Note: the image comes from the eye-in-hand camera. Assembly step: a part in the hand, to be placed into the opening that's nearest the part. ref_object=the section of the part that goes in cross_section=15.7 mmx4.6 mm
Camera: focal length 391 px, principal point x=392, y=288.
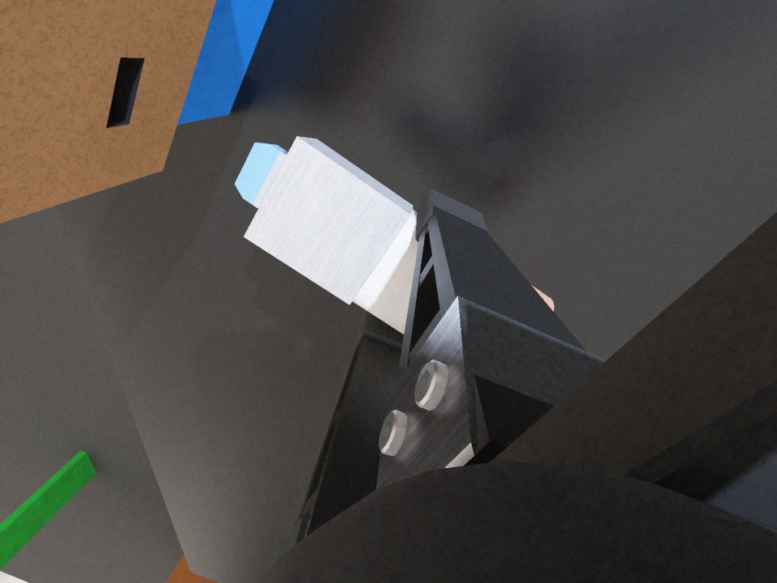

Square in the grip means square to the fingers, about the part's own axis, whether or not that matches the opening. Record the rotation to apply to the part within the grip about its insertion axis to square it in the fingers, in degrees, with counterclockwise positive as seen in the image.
+15°
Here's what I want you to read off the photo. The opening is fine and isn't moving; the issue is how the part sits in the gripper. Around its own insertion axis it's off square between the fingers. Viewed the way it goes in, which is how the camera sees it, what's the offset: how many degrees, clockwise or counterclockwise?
15 degrees clockwise
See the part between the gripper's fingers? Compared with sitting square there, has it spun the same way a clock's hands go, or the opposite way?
It has spun the same way as a clock's hands, by 15°.
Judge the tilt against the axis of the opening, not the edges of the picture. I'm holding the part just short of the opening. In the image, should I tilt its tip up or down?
Up
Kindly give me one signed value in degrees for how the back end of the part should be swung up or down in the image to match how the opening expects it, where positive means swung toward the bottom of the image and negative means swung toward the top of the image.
+4°
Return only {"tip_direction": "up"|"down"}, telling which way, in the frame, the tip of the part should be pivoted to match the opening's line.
{"tip_direction": "up"}
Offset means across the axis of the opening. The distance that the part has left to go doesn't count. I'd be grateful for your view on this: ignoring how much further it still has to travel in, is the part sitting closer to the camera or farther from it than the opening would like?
farther
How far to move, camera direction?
5.8 mm toward the camera.
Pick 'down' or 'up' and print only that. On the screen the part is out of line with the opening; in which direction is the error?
up
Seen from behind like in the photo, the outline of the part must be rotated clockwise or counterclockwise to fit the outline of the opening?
counterclockwise
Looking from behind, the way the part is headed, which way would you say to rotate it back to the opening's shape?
Counterclockwise.
